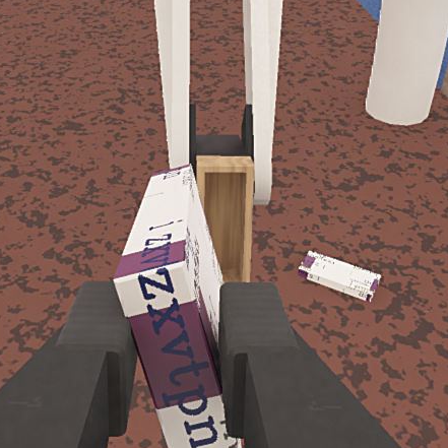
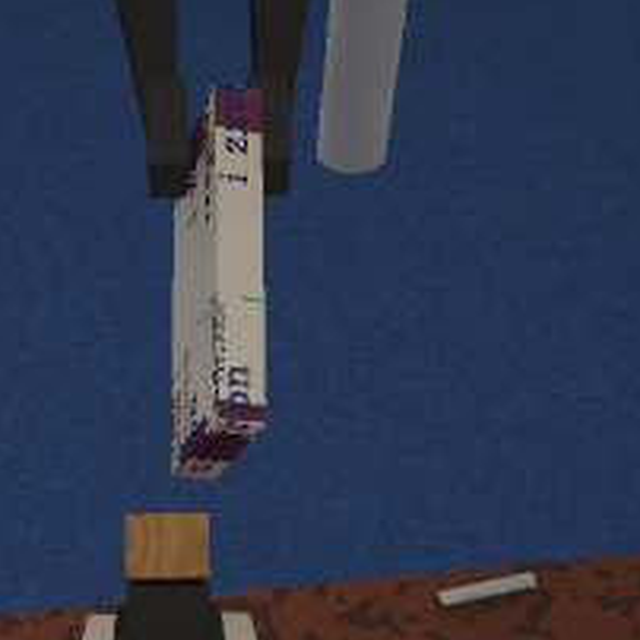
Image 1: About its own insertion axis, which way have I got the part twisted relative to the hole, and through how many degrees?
Counterclockwise, through 16 degrees.
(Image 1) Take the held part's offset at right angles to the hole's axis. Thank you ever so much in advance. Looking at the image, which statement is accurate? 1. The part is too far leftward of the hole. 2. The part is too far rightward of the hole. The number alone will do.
1
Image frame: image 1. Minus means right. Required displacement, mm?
-7.2 mm
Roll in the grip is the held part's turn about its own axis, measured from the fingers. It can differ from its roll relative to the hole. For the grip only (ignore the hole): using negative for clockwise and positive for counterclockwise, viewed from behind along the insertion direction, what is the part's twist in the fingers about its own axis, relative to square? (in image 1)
16°
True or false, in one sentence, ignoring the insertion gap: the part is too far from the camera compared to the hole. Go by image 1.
False, it is not too far from the camera.
